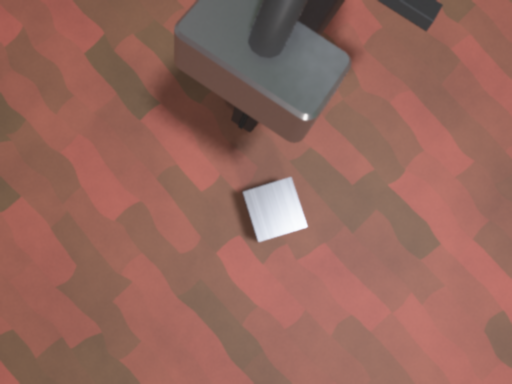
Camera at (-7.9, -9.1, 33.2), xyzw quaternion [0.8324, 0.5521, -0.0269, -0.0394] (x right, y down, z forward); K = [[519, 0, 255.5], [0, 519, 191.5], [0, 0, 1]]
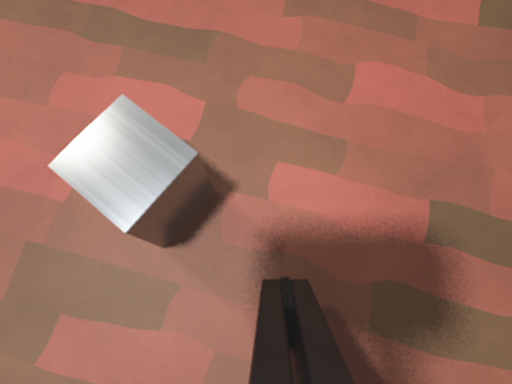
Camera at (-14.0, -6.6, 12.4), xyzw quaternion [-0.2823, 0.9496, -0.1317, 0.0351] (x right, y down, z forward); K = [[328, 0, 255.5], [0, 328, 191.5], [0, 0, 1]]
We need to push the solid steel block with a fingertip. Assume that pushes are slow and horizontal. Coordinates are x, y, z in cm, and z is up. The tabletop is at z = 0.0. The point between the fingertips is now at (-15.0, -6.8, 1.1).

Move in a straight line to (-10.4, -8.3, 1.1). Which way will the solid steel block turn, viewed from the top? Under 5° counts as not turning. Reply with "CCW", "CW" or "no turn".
CCW
